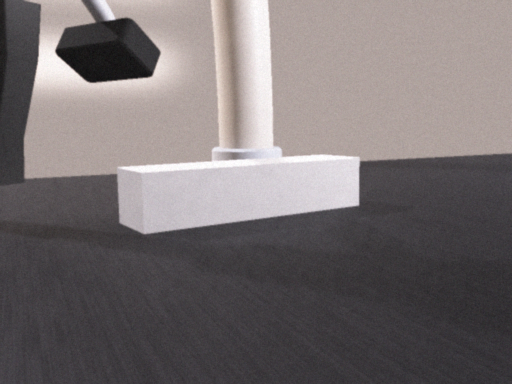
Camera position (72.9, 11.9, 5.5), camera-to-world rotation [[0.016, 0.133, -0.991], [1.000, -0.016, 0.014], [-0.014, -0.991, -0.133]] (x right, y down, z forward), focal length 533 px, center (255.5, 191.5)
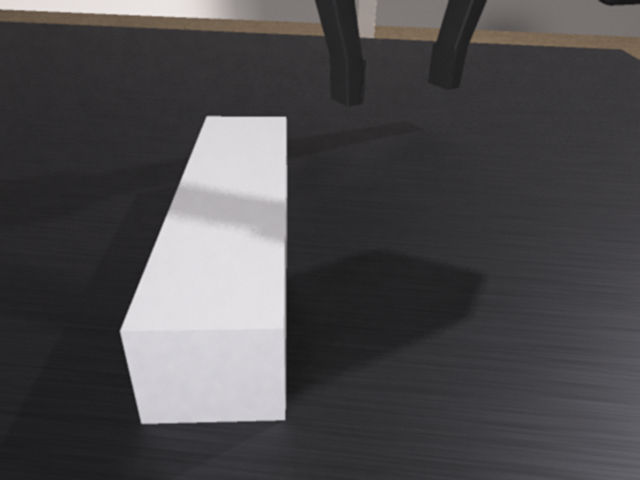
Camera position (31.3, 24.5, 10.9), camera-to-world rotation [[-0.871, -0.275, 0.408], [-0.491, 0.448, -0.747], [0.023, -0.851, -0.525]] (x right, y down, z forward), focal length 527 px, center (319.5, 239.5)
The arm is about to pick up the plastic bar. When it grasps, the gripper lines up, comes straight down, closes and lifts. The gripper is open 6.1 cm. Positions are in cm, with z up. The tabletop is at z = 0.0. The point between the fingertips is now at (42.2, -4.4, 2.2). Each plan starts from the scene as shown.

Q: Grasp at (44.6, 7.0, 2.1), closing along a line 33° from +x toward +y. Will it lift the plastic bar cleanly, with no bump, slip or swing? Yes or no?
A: Yes

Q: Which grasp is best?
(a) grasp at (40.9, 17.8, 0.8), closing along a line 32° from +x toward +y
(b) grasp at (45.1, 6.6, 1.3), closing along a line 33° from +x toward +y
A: (b)

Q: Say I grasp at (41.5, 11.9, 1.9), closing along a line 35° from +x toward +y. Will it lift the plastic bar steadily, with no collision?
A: Yes

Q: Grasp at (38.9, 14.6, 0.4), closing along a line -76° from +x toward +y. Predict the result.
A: A finger hits the plastic bar on the way in.

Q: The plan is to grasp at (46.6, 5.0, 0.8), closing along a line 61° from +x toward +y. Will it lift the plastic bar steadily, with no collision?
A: No.

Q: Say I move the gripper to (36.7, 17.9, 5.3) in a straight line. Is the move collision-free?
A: Yes.

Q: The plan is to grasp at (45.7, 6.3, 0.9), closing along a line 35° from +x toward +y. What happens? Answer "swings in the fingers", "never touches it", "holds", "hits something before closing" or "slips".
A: holds

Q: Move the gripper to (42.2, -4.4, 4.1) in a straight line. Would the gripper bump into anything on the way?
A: No.

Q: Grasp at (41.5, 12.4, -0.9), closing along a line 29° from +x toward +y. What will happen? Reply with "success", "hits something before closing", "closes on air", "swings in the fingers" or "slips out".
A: hits something before closing

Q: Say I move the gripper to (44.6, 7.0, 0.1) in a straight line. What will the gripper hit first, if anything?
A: The plastic bar
